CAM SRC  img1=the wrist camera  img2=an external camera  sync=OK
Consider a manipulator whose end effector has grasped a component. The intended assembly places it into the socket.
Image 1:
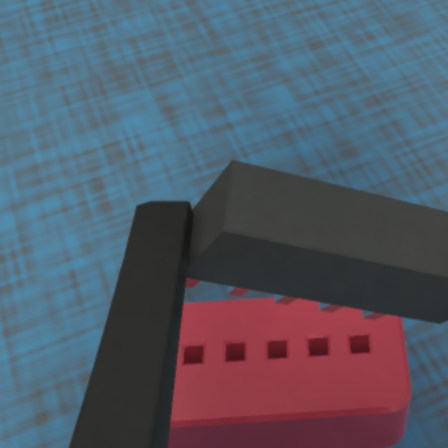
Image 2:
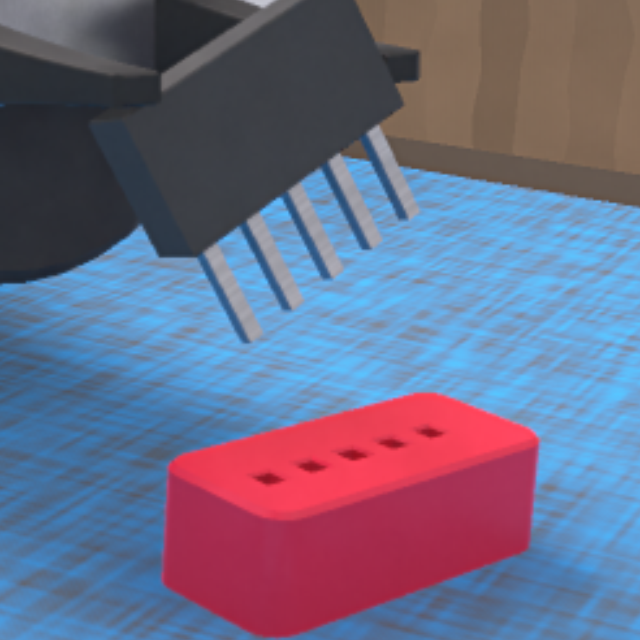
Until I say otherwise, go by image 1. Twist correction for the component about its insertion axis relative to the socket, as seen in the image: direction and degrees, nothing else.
counterclockwise 3.8°
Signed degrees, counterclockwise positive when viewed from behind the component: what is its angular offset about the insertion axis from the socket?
-3.8
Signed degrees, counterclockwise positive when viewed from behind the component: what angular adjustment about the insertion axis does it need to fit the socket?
+3.8
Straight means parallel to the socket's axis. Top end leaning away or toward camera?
toward
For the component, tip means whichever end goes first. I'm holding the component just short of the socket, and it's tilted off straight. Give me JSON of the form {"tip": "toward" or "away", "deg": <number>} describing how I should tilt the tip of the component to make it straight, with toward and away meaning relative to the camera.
{"tip": "toward", "deg": 20.4}
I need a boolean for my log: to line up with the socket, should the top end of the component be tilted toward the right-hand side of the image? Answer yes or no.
no
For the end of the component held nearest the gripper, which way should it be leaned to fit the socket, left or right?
left
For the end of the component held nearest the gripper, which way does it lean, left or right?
right
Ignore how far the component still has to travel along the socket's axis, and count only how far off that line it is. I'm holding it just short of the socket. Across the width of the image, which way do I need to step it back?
To the left.
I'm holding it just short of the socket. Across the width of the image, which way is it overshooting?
To the right.
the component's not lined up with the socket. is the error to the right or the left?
to the right
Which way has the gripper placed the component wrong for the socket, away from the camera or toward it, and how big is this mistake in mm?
Toward the camera, 4.4 mm.
